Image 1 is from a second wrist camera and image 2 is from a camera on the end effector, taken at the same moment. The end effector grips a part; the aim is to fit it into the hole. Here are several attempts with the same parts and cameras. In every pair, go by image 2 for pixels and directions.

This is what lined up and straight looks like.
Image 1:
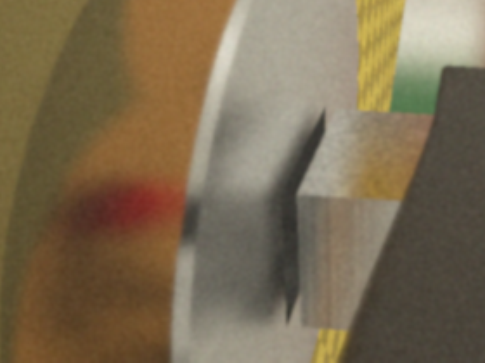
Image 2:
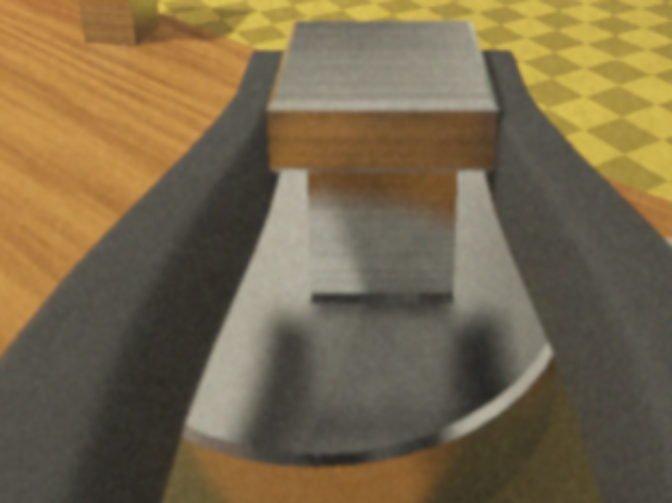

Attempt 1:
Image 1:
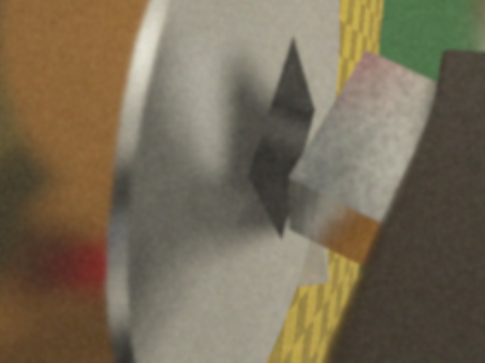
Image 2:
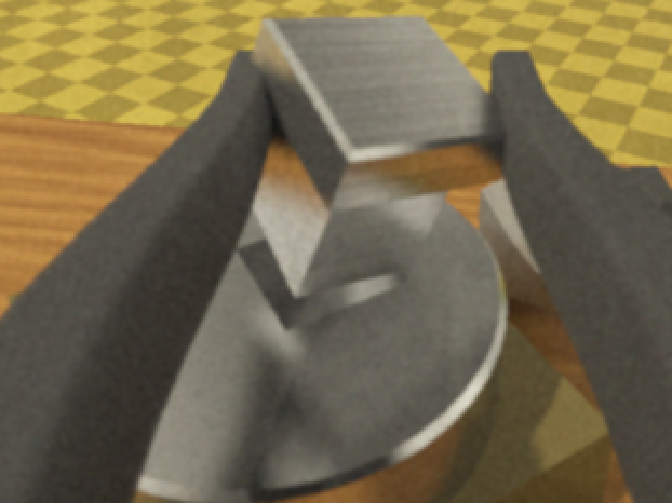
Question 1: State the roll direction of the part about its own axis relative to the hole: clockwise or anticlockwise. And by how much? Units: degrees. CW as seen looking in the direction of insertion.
anticlockwise, 1°
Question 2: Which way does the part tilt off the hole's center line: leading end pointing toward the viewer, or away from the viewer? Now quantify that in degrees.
away, 11°
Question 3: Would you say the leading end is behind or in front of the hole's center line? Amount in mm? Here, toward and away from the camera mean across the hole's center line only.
behind, 2.0 mm
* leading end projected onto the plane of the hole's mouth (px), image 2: (327, 256)
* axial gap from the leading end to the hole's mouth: 6.1 mm

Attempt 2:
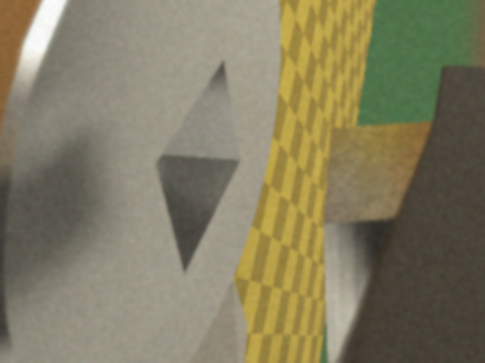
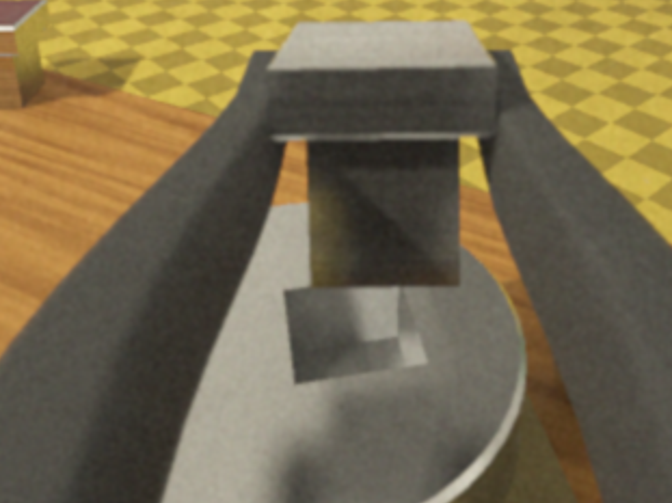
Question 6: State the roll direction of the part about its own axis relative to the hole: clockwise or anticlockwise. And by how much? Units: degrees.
clockwise, 12°
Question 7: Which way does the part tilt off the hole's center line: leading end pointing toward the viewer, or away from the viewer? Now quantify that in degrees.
toward, 12°
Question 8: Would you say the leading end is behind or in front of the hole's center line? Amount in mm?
in front, 7.7 mm
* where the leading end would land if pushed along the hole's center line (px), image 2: (384, 354)
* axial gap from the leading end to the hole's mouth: 23.4 mm

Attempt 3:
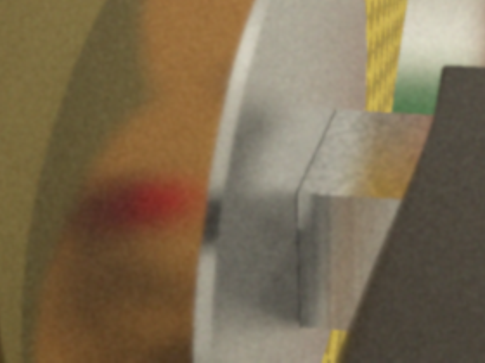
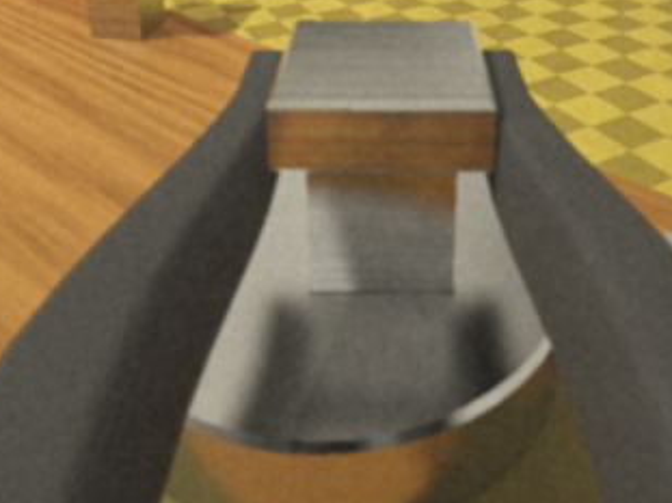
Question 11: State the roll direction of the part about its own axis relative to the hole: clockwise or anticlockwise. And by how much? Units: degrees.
0°
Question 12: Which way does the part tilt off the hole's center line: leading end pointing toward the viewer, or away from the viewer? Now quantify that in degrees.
0°
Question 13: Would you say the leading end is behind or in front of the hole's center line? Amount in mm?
in front, 0.1 mm
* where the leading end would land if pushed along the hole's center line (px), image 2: (382, 246)
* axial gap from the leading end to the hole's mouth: 0.2 mm
